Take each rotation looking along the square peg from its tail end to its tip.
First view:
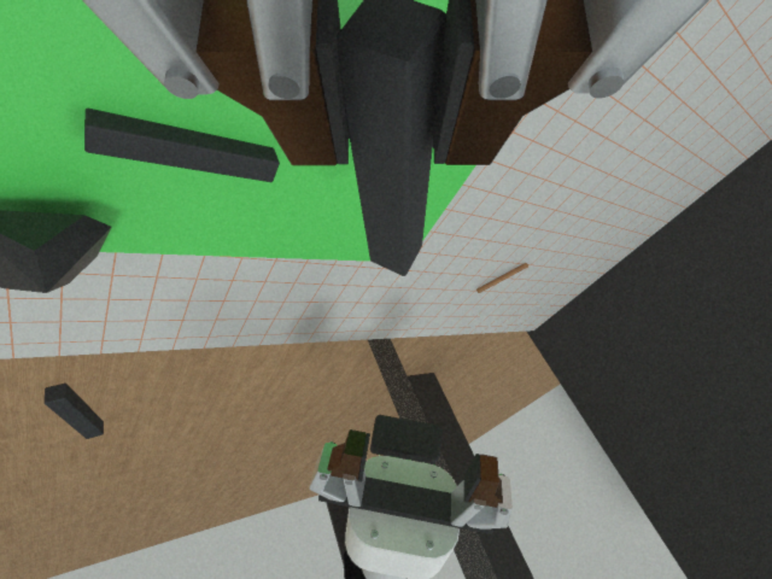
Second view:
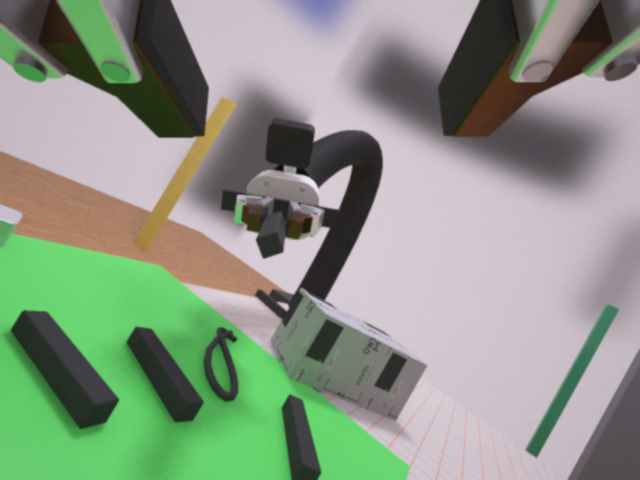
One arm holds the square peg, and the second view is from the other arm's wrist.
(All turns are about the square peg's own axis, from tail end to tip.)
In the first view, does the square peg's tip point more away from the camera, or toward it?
away
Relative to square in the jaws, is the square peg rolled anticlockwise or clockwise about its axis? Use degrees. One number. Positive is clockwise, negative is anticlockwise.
28
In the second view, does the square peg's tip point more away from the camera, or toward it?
toward
